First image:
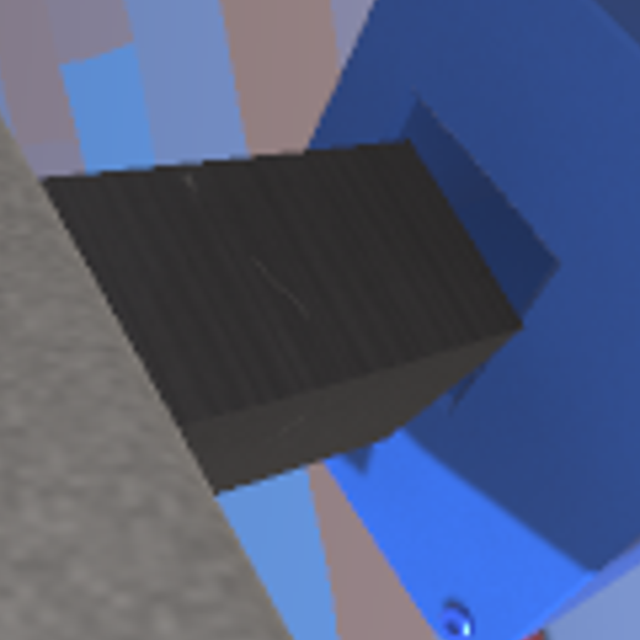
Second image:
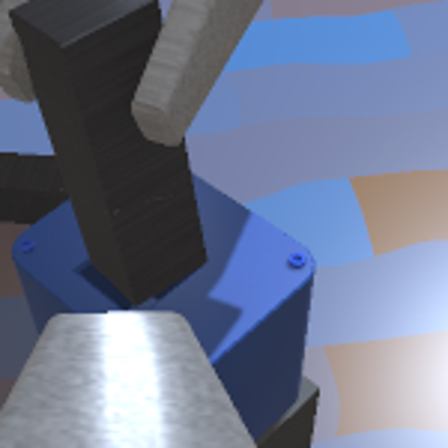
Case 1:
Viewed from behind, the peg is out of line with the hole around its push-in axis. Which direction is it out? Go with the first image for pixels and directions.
Clockwise
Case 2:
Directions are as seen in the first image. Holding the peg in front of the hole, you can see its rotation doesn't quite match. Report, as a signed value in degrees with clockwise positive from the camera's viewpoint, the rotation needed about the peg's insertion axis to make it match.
-8 degrees
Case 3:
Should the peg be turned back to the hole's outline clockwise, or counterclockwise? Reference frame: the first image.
counterclockwise
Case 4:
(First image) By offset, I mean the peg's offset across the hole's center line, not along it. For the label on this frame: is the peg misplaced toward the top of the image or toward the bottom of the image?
Bottom
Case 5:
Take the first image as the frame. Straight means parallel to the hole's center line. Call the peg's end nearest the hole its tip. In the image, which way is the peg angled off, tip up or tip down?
Tip down
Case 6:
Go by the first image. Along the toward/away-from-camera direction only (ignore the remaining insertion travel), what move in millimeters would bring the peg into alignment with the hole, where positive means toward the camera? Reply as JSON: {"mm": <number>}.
{"mm": 2}
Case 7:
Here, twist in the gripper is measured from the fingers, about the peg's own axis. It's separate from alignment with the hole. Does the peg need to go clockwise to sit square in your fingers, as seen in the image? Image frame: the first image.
No
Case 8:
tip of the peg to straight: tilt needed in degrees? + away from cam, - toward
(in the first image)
-7°
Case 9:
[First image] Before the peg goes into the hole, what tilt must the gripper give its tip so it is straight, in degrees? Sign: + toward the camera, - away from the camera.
+7°
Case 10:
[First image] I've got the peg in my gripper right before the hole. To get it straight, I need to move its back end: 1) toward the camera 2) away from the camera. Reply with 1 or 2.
2
